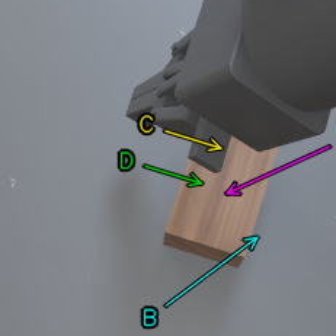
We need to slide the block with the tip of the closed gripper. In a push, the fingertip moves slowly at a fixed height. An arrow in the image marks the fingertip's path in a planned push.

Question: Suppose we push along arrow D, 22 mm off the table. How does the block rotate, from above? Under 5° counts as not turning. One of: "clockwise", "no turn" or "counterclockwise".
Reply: no turn
